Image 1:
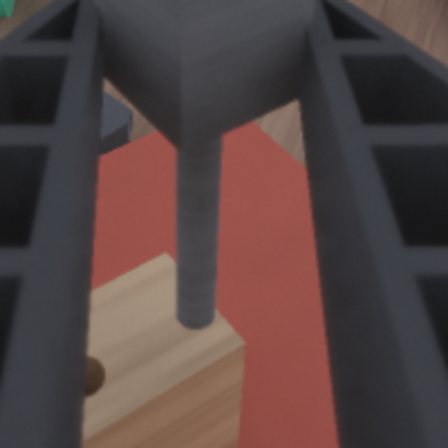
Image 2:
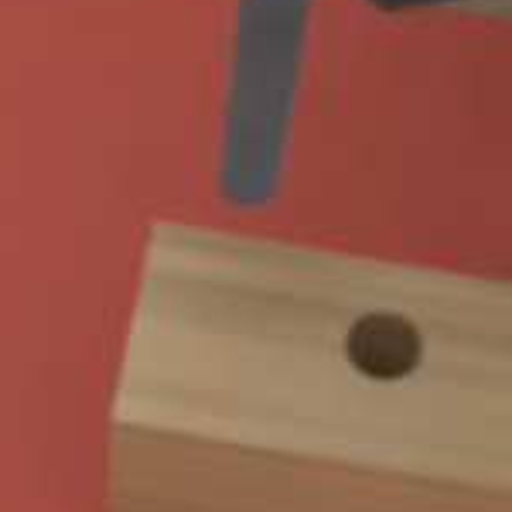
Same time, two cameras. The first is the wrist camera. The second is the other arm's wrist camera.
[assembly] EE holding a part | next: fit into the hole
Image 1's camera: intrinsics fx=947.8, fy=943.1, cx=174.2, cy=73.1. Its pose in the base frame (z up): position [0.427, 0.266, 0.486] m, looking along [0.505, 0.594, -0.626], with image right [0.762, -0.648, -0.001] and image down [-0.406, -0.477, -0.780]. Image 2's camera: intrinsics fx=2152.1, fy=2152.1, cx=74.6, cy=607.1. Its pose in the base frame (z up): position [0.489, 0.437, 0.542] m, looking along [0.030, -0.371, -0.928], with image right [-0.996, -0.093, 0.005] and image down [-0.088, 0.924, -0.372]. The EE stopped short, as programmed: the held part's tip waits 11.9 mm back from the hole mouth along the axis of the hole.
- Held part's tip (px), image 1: (195, 313)
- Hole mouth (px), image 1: (80, 376)
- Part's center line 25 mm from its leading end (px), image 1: (198, 190)
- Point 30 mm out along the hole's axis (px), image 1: (66, 241)
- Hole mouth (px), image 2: (384, 345)
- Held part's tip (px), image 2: (248, 180)
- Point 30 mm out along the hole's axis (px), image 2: (435, 166)
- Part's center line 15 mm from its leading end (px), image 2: (262, 81)
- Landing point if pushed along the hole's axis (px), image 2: (238, 249)
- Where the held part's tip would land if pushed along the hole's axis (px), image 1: (194, 362)
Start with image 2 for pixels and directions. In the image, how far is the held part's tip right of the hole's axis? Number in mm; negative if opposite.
-15
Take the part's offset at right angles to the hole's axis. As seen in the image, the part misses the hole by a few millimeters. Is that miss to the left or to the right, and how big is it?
To the left, 15 mm
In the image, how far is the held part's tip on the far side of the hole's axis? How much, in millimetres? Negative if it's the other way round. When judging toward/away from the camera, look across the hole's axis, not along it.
7
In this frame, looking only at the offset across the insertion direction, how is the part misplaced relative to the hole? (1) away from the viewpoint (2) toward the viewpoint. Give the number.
1
